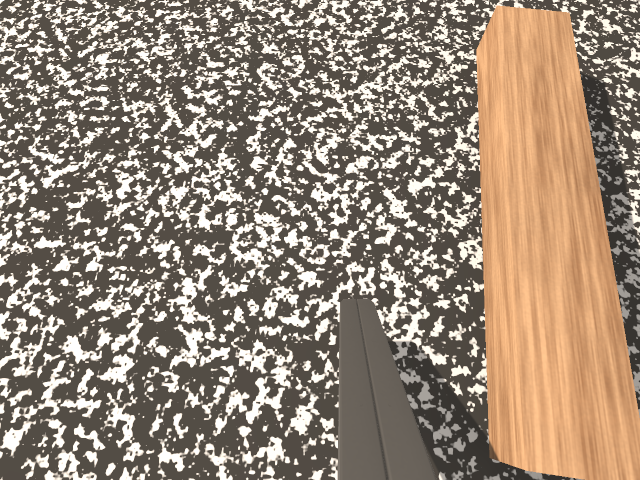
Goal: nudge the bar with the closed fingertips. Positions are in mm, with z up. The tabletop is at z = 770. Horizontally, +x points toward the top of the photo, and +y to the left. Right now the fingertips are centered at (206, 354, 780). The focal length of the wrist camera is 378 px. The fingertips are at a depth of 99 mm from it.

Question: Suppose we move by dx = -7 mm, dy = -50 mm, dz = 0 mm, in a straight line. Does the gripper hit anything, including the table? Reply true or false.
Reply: true
